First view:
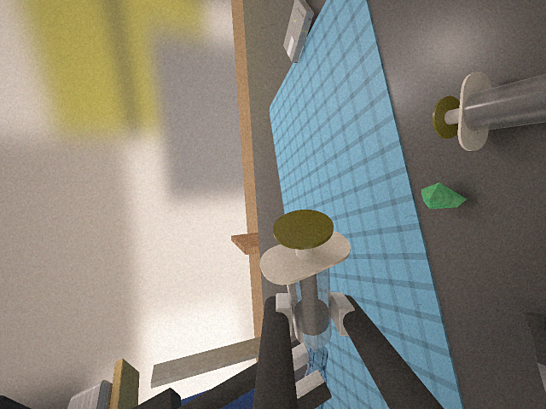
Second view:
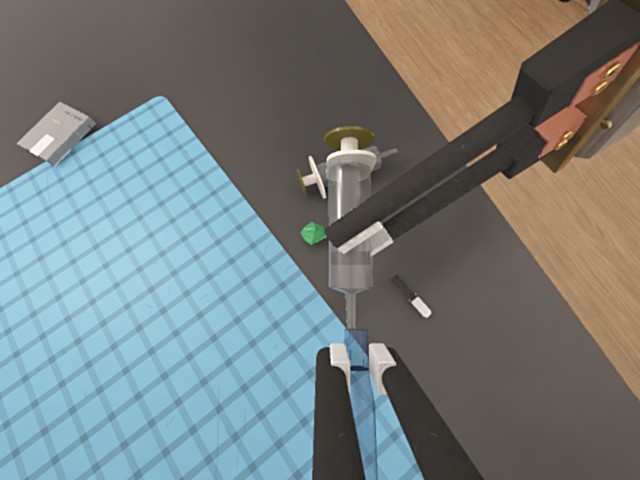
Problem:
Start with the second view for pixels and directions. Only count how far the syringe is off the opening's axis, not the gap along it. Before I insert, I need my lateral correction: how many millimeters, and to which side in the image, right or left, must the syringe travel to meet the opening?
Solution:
2.1 mm, right

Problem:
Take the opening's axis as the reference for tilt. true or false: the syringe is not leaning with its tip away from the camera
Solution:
false

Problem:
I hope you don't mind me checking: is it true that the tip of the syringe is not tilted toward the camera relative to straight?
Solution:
Yes

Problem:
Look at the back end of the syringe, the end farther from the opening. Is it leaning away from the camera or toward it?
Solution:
Toward it

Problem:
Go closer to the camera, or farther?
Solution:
Farther.

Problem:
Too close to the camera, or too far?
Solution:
Too close.
